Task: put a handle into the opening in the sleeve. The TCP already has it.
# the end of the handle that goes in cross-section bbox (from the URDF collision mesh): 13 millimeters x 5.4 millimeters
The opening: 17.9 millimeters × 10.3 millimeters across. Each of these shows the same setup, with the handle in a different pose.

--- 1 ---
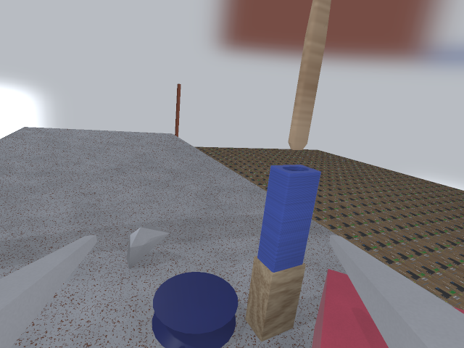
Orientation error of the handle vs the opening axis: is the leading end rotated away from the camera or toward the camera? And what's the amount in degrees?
0°
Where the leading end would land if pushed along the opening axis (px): (293, 168)
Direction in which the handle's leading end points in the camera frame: [-0.10, 0.96, 0.26]

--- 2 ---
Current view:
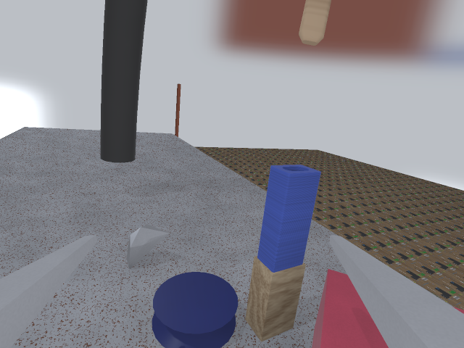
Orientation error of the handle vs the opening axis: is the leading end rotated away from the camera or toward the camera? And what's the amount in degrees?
Toward, 20°
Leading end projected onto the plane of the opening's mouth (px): (288, 168)
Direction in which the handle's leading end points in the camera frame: [-0.22, 0.97, -0.07]

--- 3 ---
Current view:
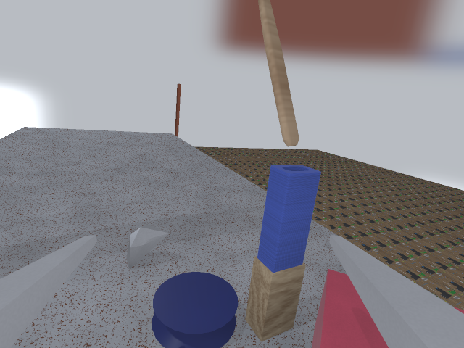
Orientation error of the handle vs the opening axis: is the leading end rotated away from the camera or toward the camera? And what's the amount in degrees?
Toward, 10°
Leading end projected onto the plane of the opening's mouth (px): (289, 166)
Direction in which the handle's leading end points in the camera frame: [0.19, 0.98, 0.00]

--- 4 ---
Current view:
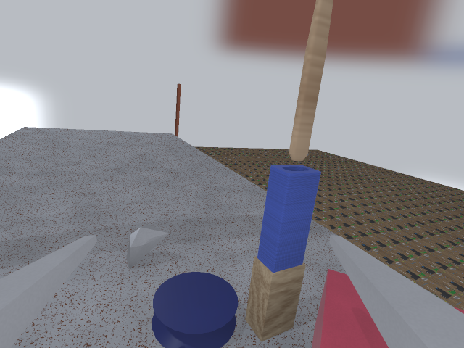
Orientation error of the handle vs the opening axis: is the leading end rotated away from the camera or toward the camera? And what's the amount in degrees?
0°
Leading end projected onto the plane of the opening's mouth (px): (295, 168)
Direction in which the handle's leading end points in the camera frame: [-0.10, 0.96, 0.26]

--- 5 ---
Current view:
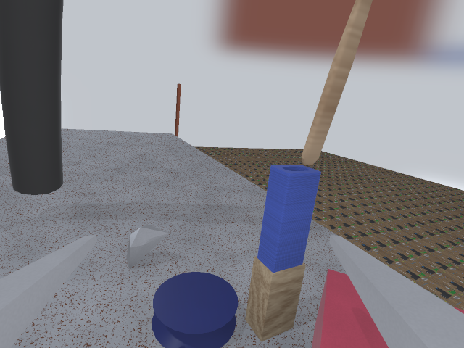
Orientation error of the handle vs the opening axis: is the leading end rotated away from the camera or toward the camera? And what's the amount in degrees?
Away, 8°
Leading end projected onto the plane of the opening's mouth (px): (307, 167)
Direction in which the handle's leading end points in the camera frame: [-0.19, 0.89, 0.42]

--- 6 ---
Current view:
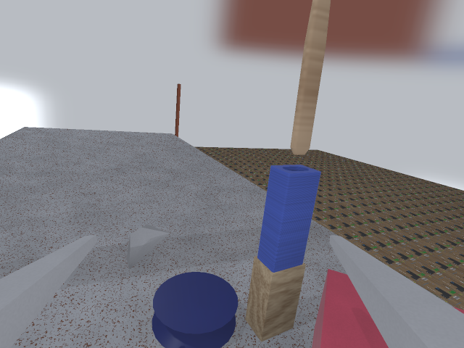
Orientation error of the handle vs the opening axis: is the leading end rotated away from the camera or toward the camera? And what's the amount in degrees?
Away, 1°
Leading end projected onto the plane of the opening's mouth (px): (296, 168)
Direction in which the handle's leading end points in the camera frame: [-0.07, 0.96, 0.27]

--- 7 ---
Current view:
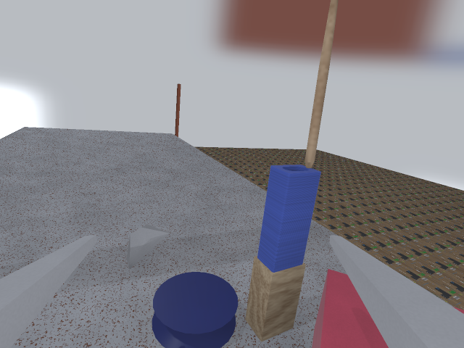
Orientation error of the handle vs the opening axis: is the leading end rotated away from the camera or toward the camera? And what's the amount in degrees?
Toward, 2°
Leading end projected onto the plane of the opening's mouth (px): (308, 167)
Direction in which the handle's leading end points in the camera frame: [-0.08, 0.97, 0.23]

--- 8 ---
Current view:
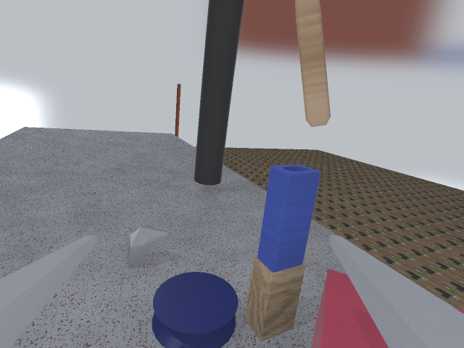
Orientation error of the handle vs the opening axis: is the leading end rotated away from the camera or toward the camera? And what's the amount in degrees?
Toward, 6°
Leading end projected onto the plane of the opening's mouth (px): (310, 172)
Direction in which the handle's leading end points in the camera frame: [0.13, 0.99, 0.09]
